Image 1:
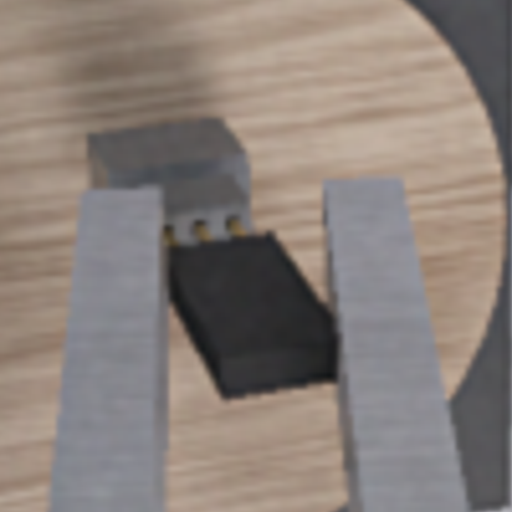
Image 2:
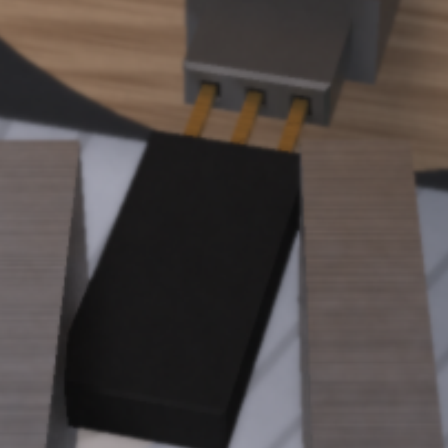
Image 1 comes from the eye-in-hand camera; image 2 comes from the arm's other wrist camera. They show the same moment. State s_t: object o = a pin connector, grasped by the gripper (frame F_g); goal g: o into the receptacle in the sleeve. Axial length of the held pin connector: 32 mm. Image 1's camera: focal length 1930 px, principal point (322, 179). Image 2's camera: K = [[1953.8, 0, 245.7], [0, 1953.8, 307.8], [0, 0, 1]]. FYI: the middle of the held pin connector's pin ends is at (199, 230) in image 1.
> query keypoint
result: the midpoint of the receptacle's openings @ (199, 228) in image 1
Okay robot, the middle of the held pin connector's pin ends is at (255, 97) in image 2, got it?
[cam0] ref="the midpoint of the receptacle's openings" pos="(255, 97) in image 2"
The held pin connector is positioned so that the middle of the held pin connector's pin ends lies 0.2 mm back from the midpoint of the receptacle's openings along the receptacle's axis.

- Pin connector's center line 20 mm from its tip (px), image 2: (186, 285)
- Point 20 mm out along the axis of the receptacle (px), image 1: (250, 309)
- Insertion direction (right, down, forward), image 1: [-0.29, -0.35, 0.89]
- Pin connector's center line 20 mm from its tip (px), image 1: (249, 311)
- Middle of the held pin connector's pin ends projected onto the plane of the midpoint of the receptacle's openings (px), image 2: (255, 96)
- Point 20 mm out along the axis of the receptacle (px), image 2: (186, 284)

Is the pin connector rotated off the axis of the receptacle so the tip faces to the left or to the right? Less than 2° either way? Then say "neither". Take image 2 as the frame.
neither
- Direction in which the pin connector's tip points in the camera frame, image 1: [-0.29, -0.35, 0.89]
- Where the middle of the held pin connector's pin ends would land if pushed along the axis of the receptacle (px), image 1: (199, 229)

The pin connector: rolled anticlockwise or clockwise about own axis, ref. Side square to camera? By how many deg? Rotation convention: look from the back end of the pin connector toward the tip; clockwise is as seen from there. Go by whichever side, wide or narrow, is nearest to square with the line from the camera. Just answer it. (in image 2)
15.0° anticlockwise
